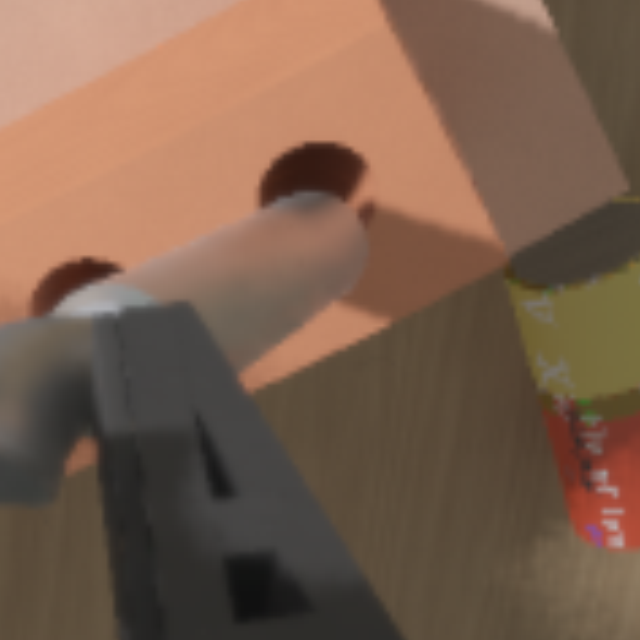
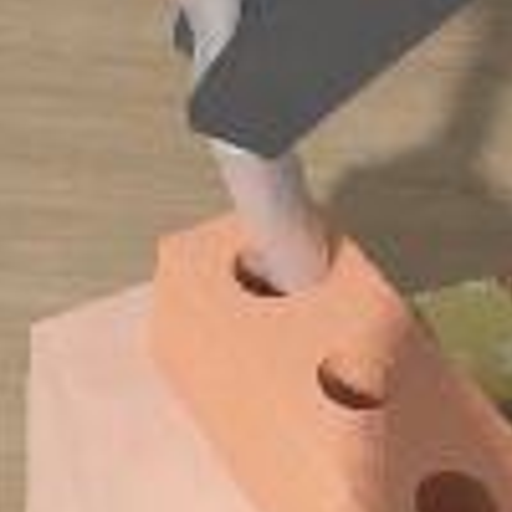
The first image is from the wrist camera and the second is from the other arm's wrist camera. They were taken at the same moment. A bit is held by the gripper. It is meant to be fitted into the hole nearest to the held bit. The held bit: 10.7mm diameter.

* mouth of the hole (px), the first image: [317, 198]
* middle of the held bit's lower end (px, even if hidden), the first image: [315, 246]
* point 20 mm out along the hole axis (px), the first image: [336, 294]
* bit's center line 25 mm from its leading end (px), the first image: [236, 294]
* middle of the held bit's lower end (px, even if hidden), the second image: [295, 263]
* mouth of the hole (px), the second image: [267, 270]
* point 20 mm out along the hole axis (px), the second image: [282, 181]
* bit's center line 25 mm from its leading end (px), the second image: [273, 199]
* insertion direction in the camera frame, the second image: [0.02, 0.72, 0.69]
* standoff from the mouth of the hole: 2 mm
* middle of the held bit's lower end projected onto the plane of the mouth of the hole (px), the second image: [293, 272]
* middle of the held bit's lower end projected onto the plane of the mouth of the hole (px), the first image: [313, 238]
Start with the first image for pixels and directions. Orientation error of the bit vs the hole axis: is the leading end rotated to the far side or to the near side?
far side
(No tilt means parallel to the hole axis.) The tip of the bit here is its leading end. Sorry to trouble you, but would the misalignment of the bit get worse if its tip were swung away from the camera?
Yes
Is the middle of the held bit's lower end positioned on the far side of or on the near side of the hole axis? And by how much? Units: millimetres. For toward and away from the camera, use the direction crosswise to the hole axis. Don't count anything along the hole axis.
far side, 4 mm
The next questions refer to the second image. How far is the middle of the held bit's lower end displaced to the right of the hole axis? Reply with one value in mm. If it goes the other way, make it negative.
+4
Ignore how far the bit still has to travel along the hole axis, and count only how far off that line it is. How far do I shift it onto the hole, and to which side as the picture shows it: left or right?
4 mm to the left
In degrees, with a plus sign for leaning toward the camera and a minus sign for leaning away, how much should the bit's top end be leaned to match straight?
-22.7°
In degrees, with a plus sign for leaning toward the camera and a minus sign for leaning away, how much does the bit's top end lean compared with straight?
+22.7°
